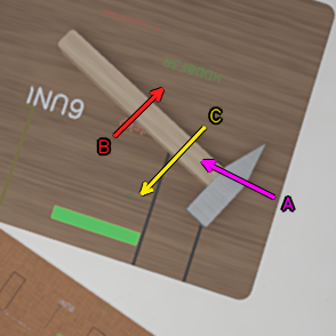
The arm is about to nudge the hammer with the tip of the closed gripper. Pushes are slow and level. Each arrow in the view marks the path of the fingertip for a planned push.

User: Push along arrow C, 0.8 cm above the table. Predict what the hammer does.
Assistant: It slides, and turns counterclockwise by about 60° (seen from above).
